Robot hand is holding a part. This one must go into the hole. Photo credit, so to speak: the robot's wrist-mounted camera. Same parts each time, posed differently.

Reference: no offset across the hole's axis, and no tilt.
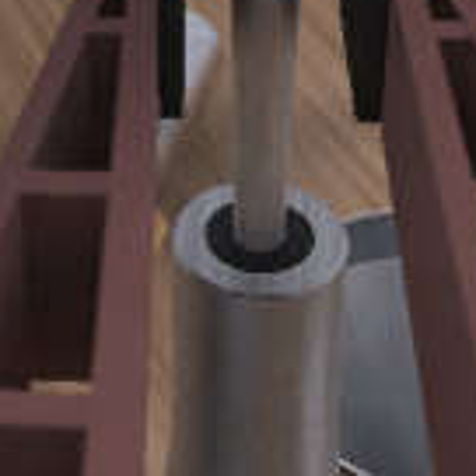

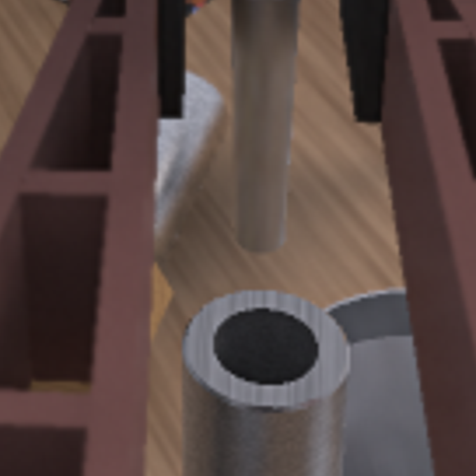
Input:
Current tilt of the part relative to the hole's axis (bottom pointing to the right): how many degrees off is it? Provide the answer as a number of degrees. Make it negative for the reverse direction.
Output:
0

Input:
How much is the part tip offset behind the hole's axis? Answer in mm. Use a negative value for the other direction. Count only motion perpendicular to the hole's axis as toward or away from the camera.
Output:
-1.2
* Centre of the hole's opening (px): (265, 345)
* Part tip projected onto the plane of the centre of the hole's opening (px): (256, 352)
